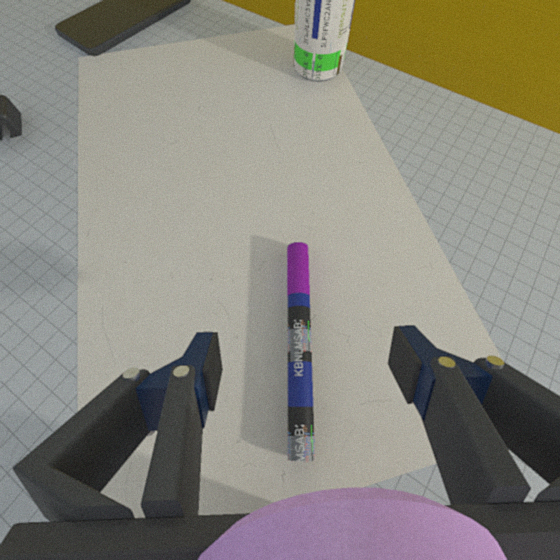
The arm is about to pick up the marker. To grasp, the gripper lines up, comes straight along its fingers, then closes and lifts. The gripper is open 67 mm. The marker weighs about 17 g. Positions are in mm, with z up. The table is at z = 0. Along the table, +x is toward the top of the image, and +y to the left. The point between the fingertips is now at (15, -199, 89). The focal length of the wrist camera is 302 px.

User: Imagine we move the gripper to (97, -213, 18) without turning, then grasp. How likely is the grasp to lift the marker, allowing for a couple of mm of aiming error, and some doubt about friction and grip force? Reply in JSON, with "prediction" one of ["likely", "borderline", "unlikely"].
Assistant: {"prediction": "borderline"}
